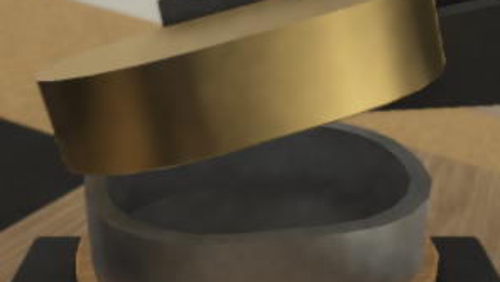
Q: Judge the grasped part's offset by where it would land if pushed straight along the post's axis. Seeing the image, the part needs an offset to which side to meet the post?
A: The right
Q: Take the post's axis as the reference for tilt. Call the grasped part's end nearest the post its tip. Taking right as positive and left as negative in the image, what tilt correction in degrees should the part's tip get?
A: -14.6°
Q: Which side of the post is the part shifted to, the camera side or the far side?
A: The far side, 3.7 mm.
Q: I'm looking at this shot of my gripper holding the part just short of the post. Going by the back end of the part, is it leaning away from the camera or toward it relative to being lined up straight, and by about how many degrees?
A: Away from the camera, 8.7°
